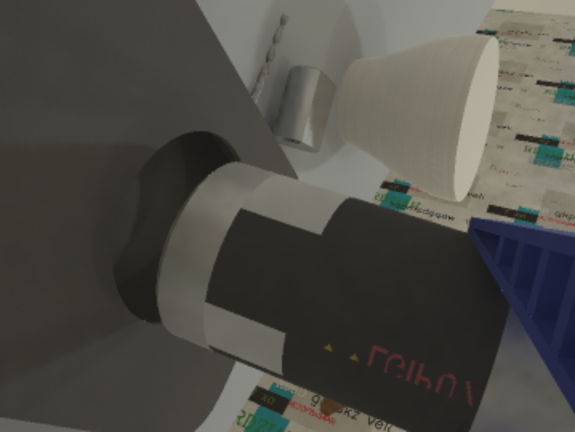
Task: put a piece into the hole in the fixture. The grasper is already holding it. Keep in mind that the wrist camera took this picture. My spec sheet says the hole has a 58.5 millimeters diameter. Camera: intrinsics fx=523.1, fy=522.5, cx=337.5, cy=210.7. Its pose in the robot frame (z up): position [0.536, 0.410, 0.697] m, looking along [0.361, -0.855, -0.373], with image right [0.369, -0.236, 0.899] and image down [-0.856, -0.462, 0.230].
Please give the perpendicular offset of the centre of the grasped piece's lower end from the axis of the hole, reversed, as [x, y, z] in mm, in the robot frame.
[5.4, -7.2, 0.0]
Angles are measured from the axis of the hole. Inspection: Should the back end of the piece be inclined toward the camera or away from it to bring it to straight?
The back end should be inclined 8.7° toward the camera.
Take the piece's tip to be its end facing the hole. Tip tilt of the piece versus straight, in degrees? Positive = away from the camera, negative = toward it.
-8.7°
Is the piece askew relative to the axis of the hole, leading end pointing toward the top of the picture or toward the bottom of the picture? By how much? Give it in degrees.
up, 2.2 degrees
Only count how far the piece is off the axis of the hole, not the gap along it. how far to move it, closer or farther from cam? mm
farther, 8.4 mm
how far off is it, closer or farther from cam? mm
closer, 8.4 mm
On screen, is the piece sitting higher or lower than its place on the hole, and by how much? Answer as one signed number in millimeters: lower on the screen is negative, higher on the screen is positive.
-3.3 mm
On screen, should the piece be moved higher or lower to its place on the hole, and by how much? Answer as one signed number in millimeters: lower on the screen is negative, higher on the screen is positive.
+3.3 mm
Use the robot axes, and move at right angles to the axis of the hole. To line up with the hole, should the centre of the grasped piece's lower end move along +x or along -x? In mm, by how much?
+x, 5.4 mm
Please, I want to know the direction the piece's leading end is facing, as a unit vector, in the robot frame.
[0.00, 0.16, -0.99]
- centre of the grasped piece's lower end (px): (209, 246)
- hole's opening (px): (191, 228)
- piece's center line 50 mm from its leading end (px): (382, 309)
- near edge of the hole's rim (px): (121, 205)
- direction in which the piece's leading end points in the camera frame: [-0.93, -0.30, 0.23]
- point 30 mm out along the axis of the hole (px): (277, 254)
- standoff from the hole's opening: 13.7 mm
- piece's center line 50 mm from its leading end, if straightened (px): (379, 300)
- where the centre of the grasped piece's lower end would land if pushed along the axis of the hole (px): (169, 234)
